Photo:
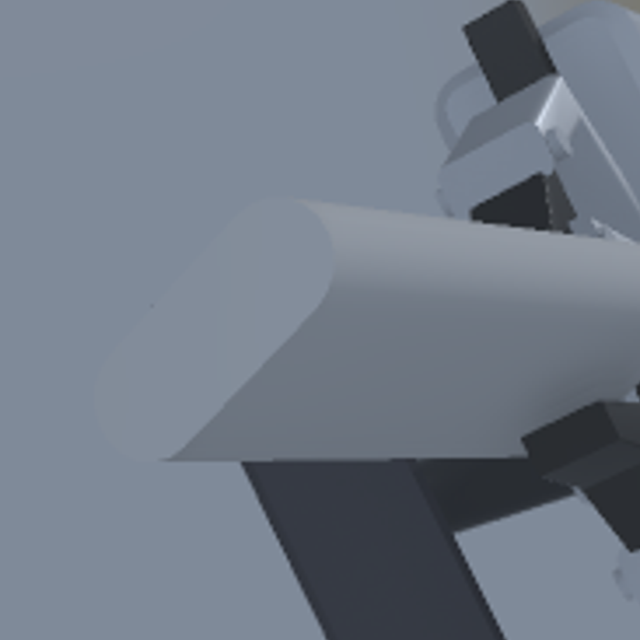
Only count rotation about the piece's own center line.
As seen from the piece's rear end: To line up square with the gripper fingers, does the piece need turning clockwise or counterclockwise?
Counterclockwise
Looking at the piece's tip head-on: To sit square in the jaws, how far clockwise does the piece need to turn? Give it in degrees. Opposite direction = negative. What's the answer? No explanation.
17
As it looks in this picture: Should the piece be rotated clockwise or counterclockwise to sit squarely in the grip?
Clockwise
